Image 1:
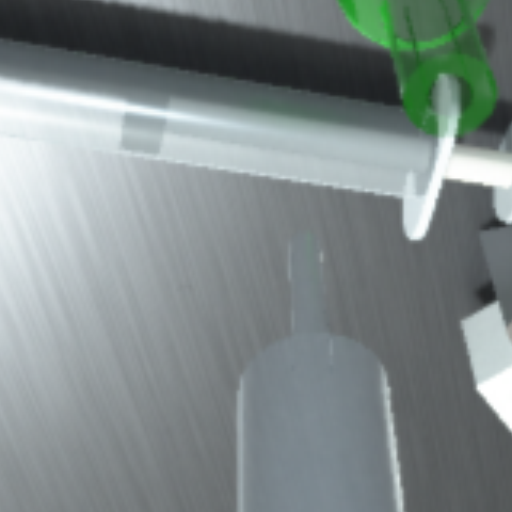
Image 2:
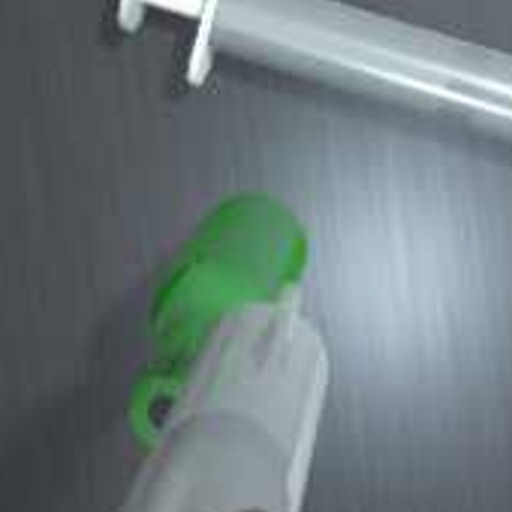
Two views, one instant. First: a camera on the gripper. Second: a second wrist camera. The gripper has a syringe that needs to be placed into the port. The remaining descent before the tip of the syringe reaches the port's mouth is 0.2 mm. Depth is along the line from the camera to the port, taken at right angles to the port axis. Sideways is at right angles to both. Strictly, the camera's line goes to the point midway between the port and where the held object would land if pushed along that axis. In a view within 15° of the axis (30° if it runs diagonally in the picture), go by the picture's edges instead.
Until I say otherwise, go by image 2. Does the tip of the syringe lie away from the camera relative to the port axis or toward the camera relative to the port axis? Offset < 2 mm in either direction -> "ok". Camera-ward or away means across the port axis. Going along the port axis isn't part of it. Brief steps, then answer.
Image 2: tip at [289, 295], port at [166, 413]
Image 1: tip at [304, 243], port at [450, 96]
Let g be the gap along the axis, d the offset away from image 2's camera, and s the offset to the right in image 2
s ≈ 8.3 mm
In image 2 it looks -20.5 mm out along the axis: 0.46 g + 0.88 d - 0.04 s = -20.5
In image 1 it looks 11.3 mm out along the axis: 0.5 g - 0.68 d - 0.54 s = 11.3
Solving: g = 0.2 mm, d = -23.0 mm
Final answer: Toward
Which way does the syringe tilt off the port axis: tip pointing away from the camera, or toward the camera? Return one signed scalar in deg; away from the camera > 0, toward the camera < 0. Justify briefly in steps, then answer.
Tip at [289, 295]
50 mm back along its center line: [228, 468]
If it were straight, that would be at [218, 479]
The difference has a component of 14.7 px toward the camera
At about 10.02 px/mm, that's 14.7 / 10.02 = 1.5 mm
Its tail end leans asin(1.5 / 50) = 2° that way, so its tip points away from the camera
Final answer: 2
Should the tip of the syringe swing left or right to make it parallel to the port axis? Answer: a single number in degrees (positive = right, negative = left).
0
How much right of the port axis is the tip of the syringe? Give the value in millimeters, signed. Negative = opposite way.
8.3
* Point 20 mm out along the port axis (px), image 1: [479, 195]
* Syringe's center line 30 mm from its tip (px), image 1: [316, 427]
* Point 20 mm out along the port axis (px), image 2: [128, 486]
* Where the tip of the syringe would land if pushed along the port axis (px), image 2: [289, 294]
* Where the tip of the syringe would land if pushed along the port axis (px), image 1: [304, 242]
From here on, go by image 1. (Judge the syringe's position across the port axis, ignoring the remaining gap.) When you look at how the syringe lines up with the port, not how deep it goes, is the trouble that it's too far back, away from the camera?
Yes
